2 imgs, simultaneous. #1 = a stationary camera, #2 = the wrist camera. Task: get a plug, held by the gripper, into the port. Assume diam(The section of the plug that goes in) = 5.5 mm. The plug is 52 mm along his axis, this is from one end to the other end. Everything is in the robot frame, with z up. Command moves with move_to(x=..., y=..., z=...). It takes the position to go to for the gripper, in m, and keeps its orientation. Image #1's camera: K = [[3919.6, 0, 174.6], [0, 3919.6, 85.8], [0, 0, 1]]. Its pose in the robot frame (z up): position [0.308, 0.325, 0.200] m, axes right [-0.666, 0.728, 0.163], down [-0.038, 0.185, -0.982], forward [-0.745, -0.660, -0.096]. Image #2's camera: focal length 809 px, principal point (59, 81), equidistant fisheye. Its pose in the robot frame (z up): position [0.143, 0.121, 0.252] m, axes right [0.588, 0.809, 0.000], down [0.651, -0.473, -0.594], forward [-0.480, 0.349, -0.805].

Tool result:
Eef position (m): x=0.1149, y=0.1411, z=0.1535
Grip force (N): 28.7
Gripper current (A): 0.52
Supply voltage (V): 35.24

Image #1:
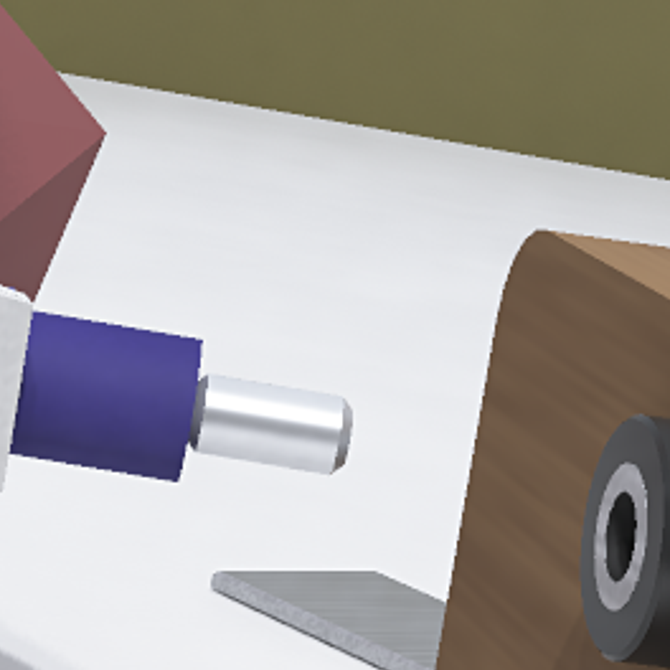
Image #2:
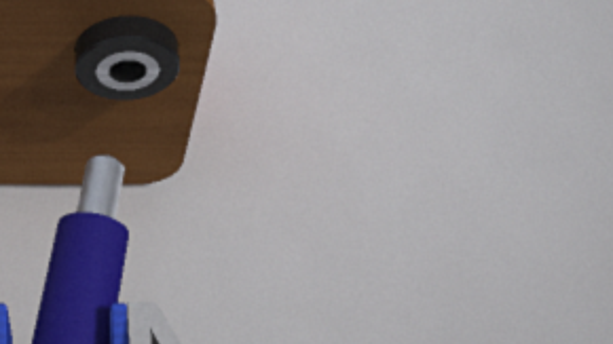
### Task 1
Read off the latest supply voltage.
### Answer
35.24 V
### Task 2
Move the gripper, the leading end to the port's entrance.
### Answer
move_to(x=0.1020, y=0.1558, z=0.1498)
